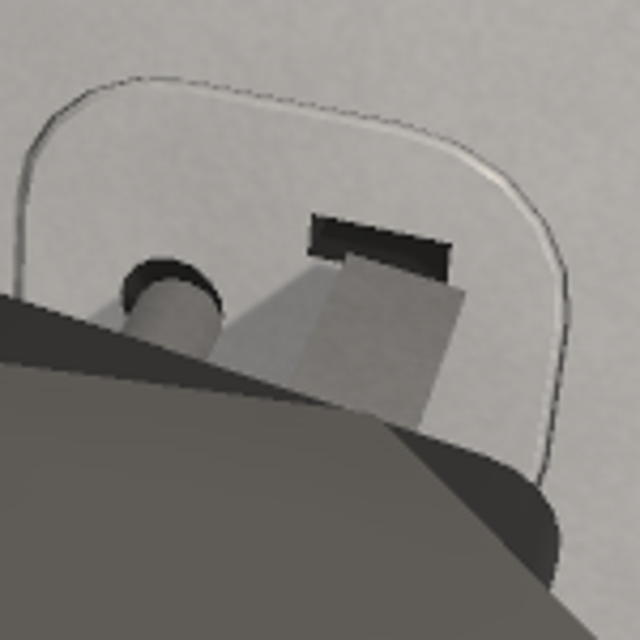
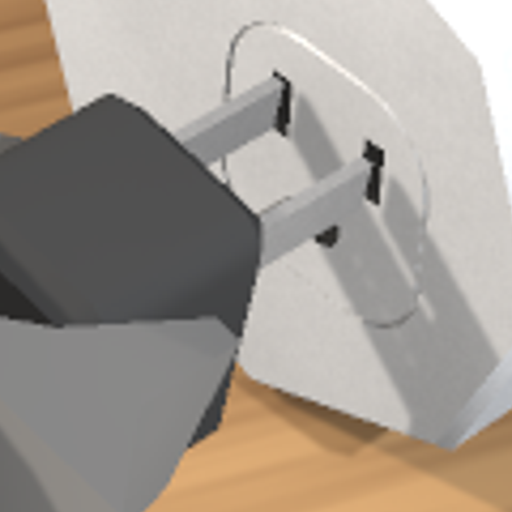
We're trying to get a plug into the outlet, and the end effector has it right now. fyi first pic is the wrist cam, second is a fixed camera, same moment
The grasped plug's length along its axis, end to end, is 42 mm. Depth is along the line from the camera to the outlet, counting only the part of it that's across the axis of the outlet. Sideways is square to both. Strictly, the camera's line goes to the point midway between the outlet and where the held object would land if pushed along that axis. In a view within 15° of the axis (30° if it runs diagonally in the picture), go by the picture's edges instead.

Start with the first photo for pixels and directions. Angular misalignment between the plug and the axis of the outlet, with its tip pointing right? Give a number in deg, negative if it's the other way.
-1
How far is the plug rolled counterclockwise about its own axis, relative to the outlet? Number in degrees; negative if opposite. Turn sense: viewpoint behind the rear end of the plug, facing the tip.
-7
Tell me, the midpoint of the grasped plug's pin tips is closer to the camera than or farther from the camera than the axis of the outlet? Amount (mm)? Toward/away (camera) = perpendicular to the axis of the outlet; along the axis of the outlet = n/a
0.4 mm closer
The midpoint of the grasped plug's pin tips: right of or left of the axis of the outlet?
Right
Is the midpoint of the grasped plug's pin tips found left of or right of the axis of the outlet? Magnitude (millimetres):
1.0 mm right
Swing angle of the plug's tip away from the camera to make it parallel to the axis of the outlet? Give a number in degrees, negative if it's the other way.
-1
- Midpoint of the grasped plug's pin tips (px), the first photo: (285, 347)
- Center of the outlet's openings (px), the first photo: (274, 329)
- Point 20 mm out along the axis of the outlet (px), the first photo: (161, 544)
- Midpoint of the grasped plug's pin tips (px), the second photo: (310, 175)
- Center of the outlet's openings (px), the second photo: (322, 176)
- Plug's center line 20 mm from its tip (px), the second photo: (160, 264)
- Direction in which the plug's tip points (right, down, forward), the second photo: [0.71, -0.34, 0.62]
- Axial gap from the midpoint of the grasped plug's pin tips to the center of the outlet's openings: 1.6 mm
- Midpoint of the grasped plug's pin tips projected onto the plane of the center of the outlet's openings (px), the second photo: (322, 168)
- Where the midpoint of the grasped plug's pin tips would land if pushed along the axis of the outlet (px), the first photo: (293, 332)
